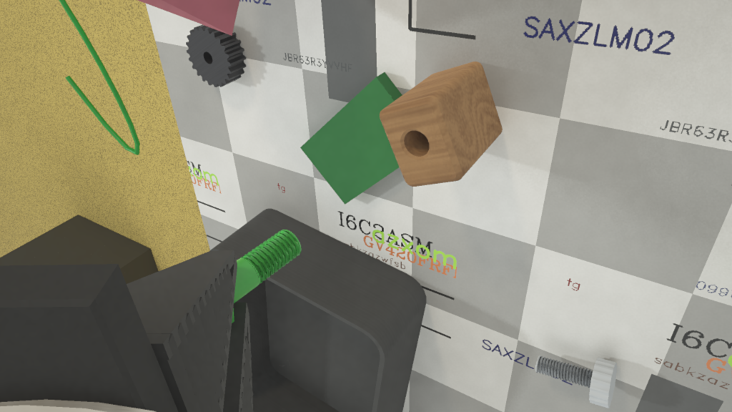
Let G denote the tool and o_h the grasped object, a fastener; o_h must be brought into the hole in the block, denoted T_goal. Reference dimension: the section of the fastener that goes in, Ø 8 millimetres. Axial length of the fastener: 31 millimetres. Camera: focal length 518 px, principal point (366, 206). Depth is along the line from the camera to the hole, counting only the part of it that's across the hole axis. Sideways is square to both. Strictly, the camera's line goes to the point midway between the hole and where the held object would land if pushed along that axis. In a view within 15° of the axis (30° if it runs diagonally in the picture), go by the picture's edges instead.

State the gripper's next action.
Swing the fastener's back end 5 degrees toward the bottom of the picture and 4 degrees toward the viewer, pivoting on its tip. Shift the fastener 2 mm toward the bottom of the picture and 3 mm toward the viewer. Then push it straight in.
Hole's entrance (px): (415, 144)
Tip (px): (290, 242)
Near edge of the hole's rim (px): (424, 137)
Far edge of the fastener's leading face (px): (285, 247)
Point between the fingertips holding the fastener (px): (230, 284)
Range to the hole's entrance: 17.5 cm
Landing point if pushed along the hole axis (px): (405, 143)
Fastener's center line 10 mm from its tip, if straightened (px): (264, 264)
